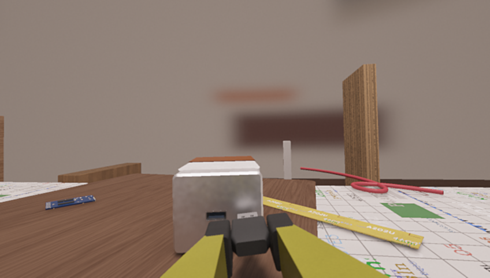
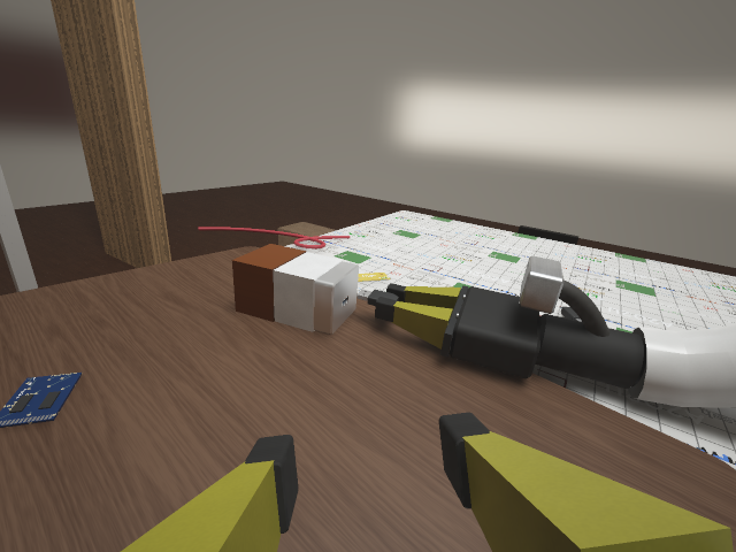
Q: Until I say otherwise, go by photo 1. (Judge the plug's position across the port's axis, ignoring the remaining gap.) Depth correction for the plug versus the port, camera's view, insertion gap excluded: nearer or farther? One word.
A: farther
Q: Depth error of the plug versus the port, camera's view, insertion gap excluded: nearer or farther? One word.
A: nearer
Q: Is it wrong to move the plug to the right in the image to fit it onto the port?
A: Yes
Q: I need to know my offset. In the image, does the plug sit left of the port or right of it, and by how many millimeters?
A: Right of it, 19.3 mm
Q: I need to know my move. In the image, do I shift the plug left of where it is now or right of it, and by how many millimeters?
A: Left of it, 19.3 mm
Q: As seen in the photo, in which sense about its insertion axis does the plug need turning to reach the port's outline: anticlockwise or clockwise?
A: clockwise
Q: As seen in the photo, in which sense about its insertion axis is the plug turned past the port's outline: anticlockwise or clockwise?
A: anticlockwise
